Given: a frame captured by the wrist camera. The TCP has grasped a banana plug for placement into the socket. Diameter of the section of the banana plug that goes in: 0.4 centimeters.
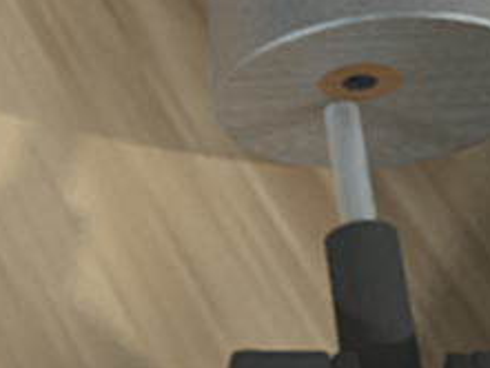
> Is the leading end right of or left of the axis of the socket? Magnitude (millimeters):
2.5 mm left
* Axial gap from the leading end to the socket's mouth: 0.4 mm
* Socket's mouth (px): (359, 82)
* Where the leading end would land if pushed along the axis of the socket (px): (339, 103)
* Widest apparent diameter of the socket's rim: 37 px
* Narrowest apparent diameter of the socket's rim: 17 px
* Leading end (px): (340, 106)
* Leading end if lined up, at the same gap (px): (359, 85)
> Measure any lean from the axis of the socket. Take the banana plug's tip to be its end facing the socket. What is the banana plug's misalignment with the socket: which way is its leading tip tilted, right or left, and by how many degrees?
Left, 3.2 degrees
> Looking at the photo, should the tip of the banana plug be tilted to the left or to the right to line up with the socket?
To the right.
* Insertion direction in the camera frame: [-0.04, -0.93, 0.38]
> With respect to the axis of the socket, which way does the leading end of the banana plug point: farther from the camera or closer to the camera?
Farther
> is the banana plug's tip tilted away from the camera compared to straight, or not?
yes
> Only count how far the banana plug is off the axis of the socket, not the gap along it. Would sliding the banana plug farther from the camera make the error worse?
Yes
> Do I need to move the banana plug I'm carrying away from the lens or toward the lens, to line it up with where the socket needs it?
I need to move it toward the lens.
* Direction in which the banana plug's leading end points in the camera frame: [-0.07, -0.85, 0.52]
